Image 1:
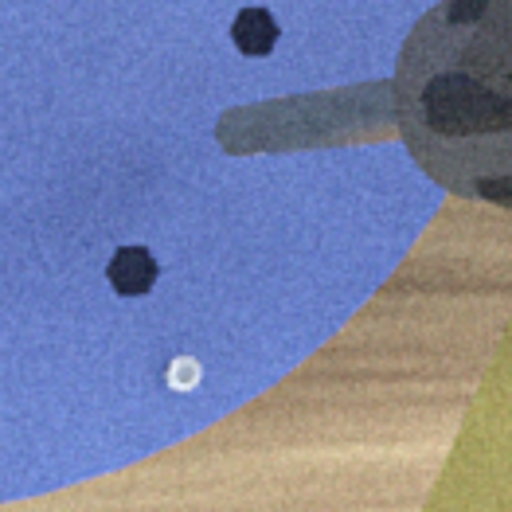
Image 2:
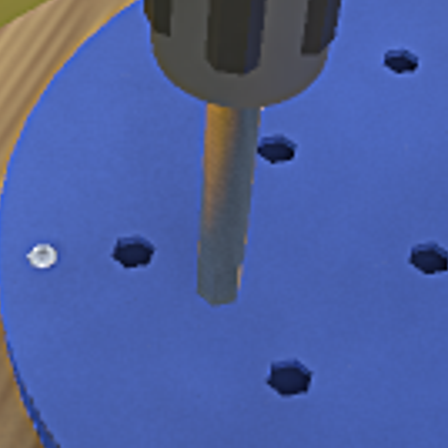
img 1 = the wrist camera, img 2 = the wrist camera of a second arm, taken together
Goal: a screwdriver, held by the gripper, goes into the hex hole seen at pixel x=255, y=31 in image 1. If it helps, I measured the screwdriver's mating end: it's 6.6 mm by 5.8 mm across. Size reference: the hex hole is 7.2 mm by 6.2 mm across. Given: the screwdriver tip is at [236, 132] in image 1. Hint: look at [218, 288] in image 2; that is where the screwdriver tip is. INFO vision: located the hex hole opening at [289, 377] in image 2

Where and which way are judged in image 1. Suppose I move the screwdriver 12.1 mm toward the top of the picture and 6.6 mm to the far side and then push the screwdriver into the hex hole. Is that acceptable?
No. Tilt the screwdriver's back end 3.0° toward the bottom of the picture and 7.2° to the near side, pivoting on its leading end. Then make that move, and guide it straight in.
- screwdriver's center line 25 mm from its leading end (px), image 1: [336, 117]
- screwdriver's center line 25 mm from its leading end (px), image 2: [226, 189]
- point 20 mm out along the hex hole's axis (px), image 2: [297, 292]
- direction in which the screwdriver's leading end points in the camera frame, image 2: [-0.15, 0.61, 0.78]
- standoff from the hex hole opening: 9.2 mm
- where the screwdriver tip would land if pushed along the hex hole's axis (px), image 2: [217, 327]
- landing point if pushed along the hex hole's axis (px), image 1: [212, 132]
